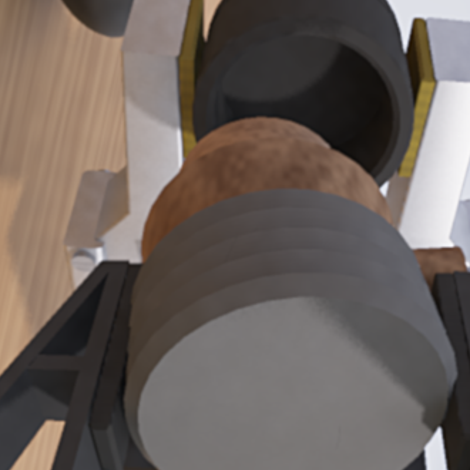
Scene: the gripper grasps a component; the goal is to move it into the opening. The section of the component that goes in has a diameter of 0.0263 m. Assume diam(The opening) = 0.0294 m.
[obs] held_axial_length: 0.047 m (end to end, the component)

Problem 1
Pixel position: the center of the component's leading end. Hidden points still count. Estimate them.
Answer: [260, 194]
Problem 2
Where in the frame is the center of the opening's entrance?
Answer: [303, 127]
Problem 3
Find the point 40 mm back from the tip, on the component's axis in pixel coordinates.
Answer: [289, 374]
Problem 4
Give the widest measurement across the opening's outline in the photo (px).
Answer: 182 px
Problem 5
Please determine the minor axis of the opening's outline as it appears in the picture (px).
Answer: 163 px
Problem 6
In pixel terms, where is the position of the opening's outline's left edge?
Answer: [212, 121]
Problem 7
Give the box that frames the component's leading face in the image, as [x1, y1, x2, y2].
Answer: [178, 118, 339, 260]
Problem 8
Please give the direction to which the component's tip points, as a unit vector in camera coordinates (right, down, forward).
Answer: [-0.13, -0.69, 0.72]
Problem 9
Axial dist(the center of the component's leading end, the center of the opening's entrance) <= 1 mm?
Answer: No
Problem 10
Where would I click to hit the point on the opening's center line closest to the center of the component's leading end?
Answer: [302, 171]
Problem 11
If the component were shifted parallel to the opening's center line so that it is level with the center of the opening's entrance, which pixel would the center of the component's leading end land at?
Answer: [263, 150]
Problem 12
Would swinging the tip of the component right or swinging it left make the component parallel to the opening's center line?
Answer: Right
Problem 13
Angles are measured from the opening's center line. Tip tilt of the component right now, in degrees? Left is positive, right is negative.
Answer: +7.5°
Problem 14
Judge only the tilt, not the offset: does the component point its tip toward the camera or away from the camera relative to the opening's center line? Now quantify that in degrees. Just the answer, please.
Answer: Away, 4.6°
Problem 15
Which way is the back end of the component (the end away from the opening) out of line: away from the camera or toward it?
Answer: Toward it
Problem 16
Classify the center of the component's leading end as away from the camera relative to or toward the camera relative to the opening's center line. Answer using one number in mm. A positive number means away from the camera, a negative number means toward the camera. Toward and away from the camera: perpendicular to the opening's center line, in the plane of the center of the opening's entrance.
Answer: +5
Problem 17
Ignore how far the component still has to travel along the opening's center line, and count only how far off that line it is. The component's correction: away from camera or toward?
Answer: Toward the camera.
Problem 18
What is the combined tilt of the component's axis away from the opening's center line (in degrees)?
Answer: 8.8°
